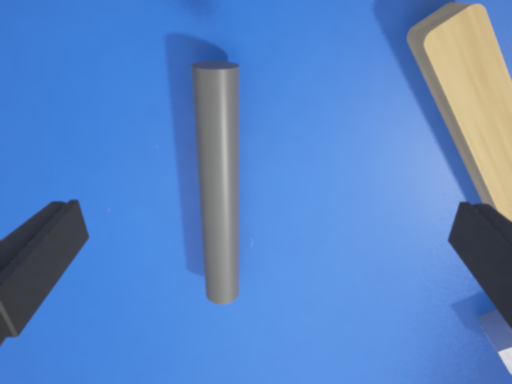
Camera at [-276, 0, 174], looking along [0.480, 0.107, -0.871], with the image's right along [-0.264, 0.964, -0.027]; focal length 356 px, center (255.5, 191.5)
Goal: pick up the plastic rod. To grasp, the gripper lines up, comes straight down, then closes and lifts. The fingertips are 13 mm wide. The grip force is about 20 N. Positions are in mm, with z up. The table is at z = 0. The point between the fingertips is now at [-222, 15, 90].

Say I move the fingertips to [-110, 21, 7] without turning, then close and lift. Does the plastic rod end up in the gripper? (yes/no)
yes

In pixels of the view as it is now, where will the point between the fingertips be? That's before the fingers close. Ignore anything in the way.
[227, 289]

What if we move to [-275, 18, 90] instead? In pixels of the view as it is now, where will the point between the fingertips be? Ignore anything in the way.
[351, 23]

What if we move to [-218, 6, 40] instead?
[243, 153]
